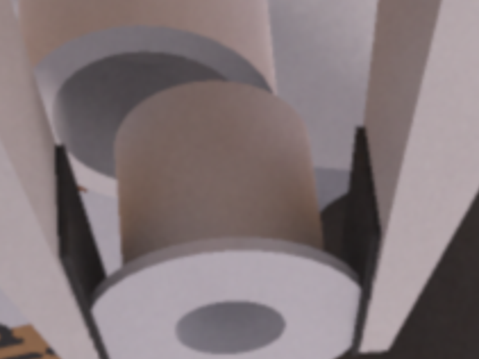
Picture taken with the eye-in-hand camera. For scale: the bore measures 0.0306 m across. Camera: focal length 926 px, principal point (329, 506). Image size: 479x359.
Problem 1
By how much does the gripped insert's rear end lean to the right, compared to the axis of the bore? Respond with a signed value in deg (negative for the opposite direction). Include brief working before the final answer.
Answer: Leading end at (213, 152)
30 mm back along its center line: (230, 323)
If it were straight, that would be at (227, 324)
The difference has a component of 2.7 px to the right
At about 6.82 px/mm, that's 2.7 / 6.82 = 0.4 mm
Its rear end leans asin(0.4 / 30) = 1° that way, so its leading end points to the left
Answer: 1

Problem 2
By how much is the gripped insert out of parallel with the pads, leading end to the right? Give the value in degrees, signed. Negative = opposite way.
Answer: 0

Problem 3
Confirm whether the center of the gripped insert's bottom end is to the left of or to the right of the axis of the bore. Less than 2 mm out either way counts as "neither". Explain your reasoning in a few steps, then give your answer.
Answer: Leading end at (213, 152), bore at (152, 125)
Gap along the axis ≈ 5.6 mm
Pushed straight in, it lands at (211, 121)
Its miss has a component of 58.8 px to the right
Scale that way ≈ 6.4 px/mm
Offset = 58.8 / 6.4 = 9.2 mm
Answer: right

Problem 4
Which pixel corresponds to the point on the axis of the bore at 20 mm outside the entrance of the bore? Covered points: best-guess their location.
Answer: (159, 235)

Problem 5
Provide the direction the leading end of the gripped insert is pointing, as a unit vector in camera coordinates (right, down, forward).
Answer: [-0.12, -0.95, 0.29]

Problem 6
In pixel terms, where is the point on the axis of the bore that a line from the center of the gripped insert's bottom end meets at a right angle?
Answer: (154, 155)
